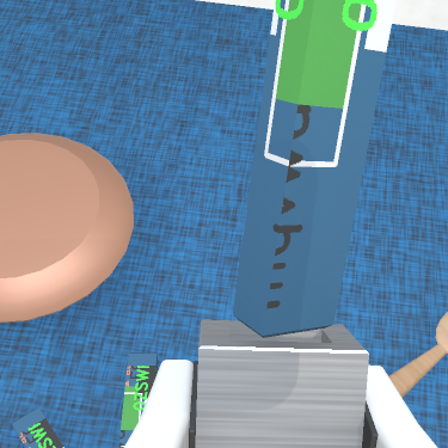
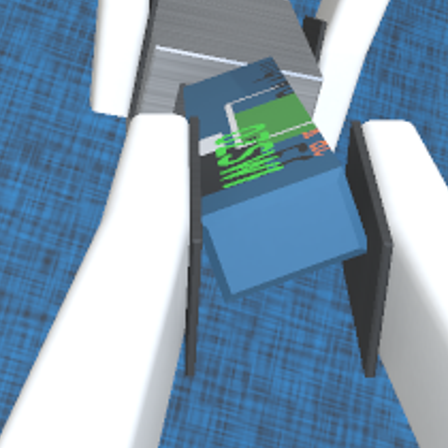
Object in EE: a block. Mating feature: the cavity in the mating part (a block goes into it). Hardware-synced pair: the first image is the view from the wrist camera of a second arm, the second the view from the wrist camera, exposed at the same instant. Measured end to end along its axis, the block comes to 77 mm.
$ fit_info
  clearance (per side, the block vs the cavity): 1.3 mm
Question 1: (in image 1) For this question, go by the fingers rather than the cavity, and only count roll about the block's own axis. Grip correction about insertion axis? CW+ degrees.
+22°
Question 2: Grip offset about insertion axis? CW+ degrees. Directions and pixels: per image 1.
-22°
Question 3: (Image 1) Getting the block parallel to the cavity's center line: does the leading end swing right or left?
right
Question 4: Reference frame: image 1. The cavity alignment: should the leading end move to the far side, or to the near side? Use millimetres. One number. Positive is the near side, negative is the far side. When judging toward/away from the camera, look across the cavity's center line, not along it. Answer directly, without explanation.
-6.1
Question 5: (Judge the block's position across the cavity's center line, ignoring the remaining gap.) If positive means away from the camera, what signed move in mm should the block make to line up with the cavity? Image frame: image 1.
+6.1 mm
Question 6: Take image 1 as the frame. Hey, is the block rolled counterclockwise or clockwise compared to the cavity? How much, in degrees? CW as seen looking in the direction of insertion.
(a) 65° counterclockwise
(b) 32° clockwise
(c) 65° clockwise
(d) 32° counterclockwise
d
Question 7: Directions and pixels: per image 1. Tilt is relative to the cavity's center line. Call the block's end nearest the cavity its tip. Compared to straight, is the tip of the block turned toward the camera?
No
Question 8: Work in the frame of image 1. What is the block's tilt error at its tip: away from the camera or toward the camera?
The tip is off by 11° away from the camera.
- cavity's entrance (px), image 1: [278, 334]
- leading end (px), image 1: [282, 324]
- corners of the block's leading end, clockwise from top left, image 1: [239, 321], [300, 313], [324, 328], [263, 337]
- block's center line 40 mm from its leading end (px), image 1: [325, 66]
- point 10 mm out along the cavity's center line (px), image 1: [281, 276]
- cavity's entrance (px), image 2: [224, 125]
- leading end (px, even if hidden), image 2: [236, 96]
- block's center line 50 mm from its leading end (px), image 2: [261, 170]
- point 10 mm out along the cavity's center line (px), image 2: [230, 151]
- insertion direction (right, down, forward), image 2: [-0.12, -0.33, 0.94]
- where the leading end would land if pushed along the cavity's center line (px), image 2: [234, 89]
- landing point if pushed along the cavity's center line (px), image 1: [281, 342]
